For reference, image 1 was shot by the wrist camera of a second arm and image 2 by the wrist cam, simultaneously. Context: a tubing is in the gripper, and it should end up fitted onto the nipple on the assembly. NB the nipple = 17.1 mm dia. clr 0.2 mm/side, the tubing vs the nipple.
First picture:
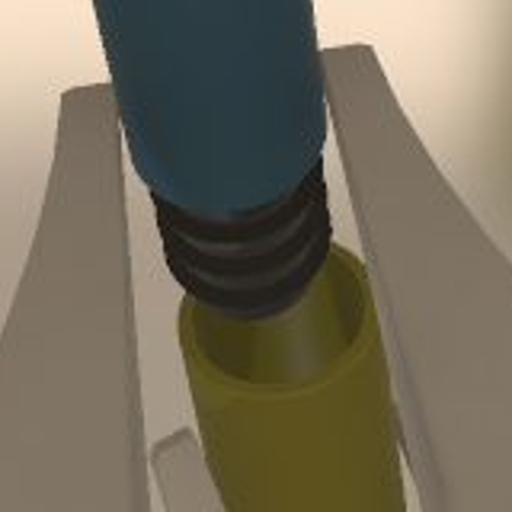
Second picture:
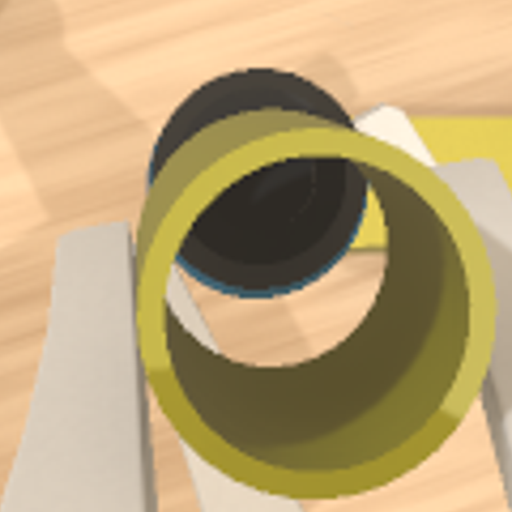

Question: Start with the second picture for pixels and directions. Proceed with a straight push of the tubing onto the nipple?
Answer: No. Swing the tubing's back end 2.9° left and 5.1° toward the top of the picture, pivoting on its leading end. Shift the tubing 1.0 mm left and 5.3 mm toward the top of the picture. Then slide it straight on.
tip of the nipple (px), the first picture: (252, 263)
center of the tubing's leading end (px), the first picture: (278, 309)
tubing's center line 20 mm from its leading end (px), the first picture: (300, 436)
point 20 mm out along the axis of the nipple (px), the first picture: (273, 374)
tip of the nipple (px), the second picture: (259, 175)
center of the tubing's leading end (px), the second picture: (272, 247)
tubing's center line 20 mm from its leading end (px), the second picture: (290, 273)
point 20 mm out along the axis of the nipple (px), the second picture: (261, 164)
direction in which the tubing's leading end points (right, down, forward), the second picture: [-0.10, 0.16, 0.98]
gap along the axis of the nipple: 1.2 mm
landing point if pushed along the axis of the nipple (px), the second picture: (271, 247)
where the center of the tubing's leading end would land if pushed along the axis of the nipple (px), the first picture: (276, 302)
